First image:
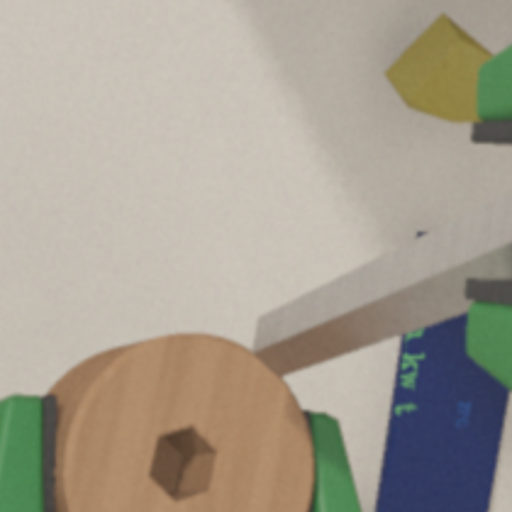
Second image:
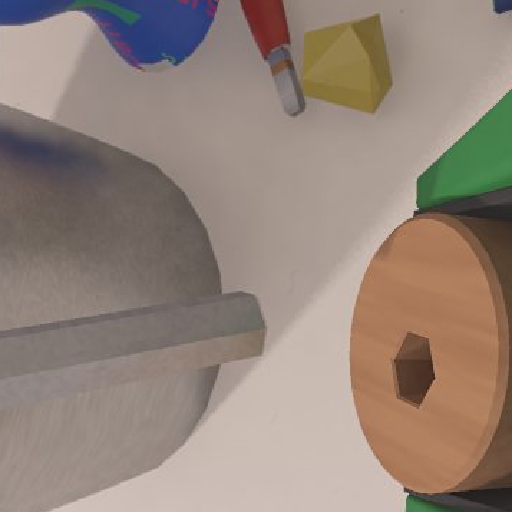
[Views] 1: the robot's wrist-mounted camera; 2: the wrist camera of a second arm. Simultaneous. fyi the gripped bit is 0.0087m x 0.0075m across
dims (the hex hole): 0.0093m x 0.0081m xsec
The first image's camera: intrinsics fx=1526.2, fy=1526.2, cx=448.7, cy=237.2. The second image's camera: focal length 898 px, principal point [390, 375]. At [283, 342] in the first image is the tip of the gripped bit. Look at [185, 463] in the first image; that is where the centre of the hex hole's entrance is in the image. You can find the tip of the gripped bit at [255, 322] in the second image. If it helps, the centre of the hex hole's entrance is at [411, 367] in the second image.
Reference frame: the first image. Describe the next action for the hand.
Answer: Swing the gripped bit's back end 3° down in the image and 11° away from the camera, pivoting on its tip. Turn it 2° clockwise, as seen from its back end. Move the gripped bit 12.6 mm down in the image and 7.6 mm toward the camera. Then push it straight in.
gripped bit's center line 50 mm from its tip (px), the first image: [454, 270]
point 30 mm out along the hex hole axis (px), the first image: [309, 453]
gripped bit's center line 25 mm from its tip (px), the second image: [48, 361]
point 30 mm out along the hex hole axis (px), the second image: [167, 366]
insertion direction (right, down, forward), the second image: [0.85, 0.00, 0.53]
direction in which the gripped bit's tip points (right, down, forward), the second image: [0.84, -0.20, 0.50]
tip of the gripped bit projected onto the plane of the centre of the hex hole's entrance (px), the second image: [356, 325]
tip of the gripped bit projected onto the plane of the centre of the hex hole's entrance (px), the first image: [227, 354]
